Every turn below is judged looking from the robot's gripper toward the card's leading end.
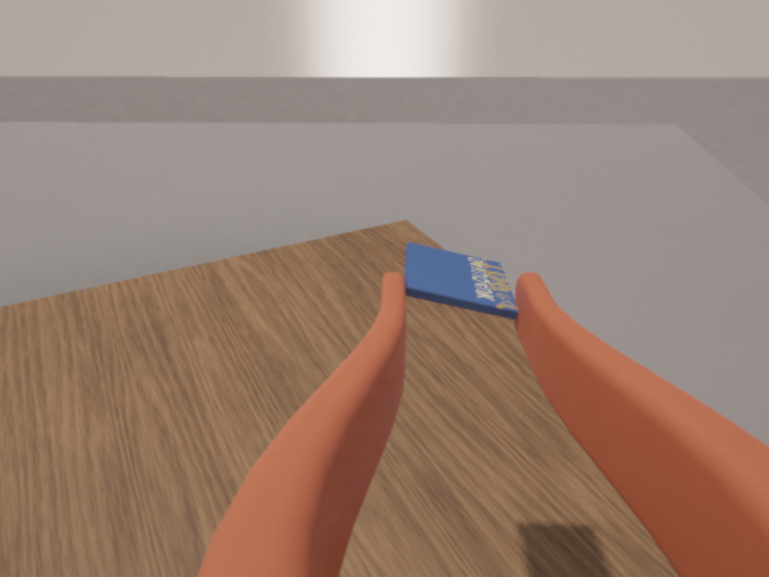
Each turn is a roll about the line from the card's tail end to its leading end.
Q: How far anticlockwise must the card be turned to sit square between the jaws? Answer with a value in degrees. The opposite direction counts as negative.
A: 13
